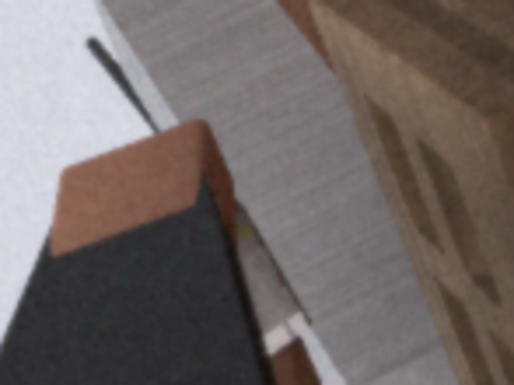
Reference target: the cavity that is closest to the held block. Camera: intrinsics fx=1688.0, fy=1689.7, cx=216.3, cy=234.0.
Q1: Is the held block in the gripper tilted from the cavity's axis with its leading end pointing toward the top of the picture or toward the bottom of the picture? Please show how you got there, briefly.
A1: Leading end at [267, 254]
10 mm back along its center line: [181, 310]
If it were straight, that would be at [175, 300]
The difference has a component of 12.1 px toward the bottom of the picture
At about 10.35 px/mm, that's 12.1 / 10.35 = 1.2 mm
Its back end leans asin(1.2 / 10) = 7° that way, so its leading end points toward the top of the picture
So: up
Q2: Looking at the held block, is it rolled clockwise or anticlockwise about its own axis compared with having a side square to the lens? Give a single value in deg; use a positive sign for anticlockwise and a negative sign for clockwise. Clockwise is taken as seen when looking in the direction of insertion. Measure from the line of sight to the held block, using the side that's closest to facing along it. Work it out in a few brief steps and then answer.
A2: Across its leading end, its midline runs from [234, 197] to [299, 309]
Square to the camera, that would run from [227, 193] to [307, 315]
So it's rolled about 27° clockwise
So: -27
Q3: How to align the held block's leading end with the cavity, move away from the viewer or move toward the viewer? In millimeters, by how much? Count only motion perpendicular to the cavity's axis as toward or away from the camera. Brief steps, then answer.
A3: Leading end at [267, 254], cavity at [404, 174]
Gap along the axis ≈ 15.9 mm
Pushed straight in, it lands at [412, 181]
Its miss has a component of 3.9 px toward the viewer
Scale that way ≈ 2.03 px/mm
Offset = 3.9 / 2.03 = 1.9 mm
So: 1.9 mm away
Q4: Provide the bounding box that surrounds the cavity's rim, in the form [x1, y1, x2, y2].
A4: [361, 91, 446, 258]
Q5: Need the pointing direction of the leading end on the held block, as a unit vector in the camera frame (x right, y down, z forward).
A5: [0.83, -0.55, 0.08]
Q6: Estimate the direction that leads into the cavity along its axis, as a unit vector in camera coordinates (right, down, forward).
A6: [0.89, -0.44, 0.08]
